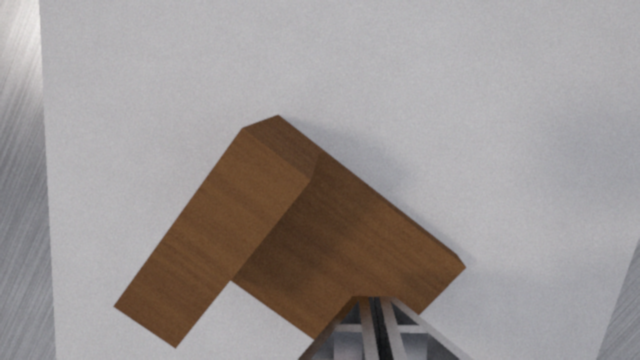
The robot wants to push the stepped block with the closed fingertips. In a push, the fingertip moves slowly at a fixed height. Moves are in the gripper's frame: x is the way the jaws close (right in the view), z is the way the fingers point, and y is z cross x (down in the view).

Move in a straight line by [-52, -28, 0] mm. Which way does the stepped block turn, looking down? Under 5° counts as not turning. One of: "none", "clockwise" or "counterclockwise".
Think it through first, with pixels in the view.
The push goes from [373, 313] to [192, 224].
In the view, it goes mostly left.
The center of mass is at [285, 237]. Projected to the push's height, it's at [275, 264].
The push's line passes through the center of mass.
Pushing left, through the center of mass, slides it with almost no turn.
Answer: none

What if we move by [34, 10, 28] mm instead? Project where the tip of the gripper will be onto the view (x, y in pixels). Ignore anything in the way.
[457, 293]

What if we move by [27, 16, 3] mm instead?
[457, 355]

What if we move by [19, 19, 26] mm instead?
[416, 320]

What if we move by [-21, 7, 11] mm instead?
[305, 313]

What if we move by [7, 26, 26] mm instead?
[384, 334]
